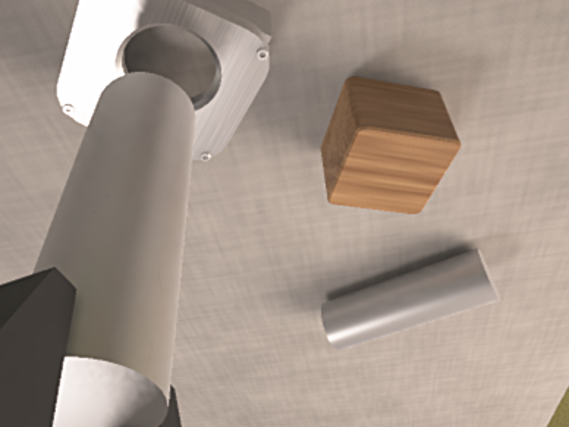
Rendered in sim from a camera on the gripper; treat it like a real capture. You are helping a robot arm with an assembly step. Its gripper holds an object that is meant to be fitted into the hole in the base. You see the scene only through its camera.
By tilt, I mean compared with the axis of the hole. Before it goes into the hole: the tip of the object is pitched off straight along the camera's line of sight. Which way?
Away from the lens
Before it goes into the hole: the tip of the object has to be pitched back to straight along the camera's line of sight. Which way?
Toward the lens
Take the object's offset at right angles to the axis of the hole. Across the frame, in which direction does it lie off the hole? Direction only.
left
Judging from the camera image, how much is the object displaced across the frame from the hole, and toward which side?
4.4 mm toward the left
